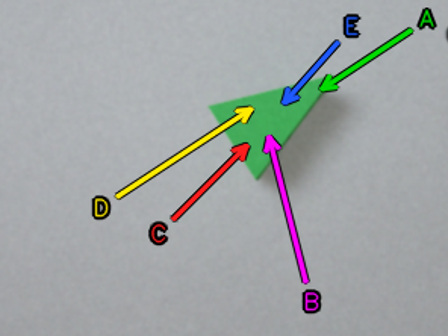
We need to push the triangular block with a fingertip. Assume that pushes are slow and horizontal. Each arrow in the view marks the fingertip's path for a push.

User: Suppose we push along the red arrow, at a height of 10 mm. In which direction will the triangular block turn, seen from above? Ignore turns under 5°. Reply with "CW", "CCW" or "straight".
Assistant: straight
